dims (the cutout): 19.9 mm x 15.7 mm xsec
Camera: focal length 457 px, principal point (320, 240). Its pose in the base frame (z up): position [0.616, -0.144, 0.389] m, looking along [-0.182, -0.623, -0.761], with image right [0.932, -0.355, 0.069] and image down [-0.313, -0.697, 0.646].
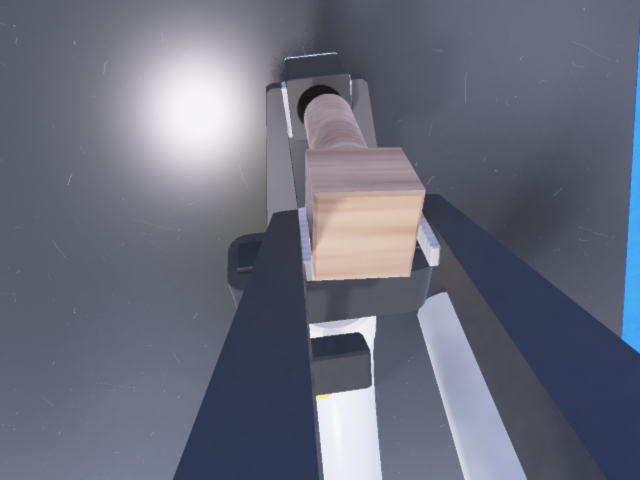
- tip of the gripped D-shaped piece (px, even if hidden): (327, 116)
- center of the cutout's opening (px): (320, 108)
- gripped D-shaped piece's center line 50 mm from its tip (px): (345, 173)
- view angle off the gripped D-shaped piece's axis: 21.7°
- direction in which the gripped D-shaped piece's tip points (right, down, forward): [-0.10, -0.58, 0.81]
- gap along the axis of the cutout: 10.8 mm
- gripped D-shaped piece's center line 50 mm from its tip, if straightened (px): (342, 167)
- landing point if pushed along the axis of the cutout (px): (325, 108)
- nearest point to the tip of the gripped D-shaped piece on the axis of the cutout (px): (322, 116)

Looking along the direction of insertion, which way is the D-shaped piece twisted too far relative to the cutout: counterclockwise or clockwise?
clockwise

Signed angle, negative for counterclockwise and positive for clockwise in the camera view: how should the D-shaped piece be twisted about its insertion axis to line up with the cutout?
-6.3°

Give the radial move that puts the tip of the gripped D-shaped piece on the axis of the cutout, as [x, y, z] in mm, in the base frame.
[-1.9, 0.7, 0.0]

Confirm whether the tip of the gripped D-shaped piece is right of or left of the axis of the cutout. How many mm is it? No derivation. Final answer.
right, 2.0 mm

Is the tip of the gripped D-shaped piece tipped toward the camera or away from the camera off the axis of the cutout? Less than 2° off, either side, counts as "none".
toward

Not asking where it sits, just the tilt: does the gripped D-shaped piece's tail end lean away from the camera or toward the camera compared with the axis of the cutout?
away

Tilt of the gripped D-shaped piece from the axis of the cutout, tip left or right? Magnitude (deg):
left, 0.2°

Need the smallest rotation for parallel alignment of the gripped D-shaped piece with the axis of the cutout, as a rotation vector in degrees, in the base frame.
[-3, 0, 0]
